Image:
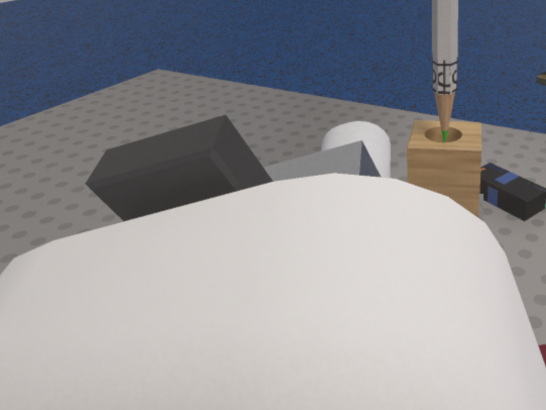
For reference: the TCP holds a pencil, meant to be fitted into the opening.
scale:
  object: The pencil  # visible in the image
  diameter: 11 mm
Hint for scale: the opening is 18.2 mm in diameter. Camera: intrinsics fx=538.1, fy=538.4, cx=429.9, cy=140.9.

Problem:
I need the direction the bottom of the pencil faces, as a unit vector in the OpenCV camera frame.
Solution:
[0.01, 0.90, 0.43]

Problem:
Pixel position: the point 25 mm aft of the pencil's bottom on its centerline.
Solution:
(444, 90)

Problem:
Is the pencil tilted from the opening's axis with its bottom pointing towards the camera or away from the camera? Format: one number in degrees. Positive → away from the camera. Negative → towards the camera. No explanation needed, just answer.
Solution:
-1

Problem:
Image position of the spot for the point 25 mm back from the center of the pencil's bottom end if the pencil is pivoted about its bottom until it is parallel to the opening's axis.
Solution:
(445, 91)

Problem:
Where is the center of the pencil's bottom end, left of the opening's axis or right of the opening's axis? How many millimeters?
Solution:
0.7 mm right

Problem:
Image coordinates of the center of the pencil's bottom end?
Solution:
(444, 141)

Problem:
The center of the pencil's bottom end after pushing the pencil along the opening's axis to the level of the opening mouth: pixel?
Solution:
(444, 141)

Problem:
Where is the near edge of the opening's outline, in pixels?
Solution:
(443, 142)

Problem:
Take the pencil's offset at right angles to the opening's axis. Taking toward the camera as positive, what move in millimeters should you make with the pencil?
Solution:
-8.1 mm

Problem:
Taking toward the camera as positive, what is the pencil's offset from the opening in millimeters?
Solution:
8.1 mm
